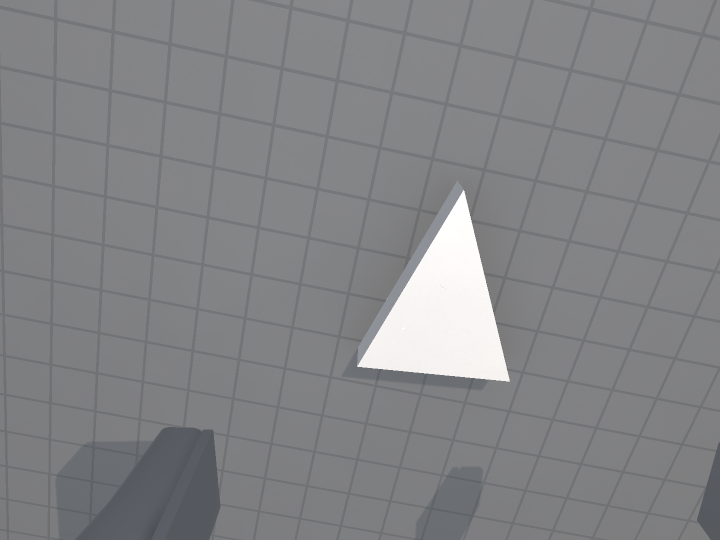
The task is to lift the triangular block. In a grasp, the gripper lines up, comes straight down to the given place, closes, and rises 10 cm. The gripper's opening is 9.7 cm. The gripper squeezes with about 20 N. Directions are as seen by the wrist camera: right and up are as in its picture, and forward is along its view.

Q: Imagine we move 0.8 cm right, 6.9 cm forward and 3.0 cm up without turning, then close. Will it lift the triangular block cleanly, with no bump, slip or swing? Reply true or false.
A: true
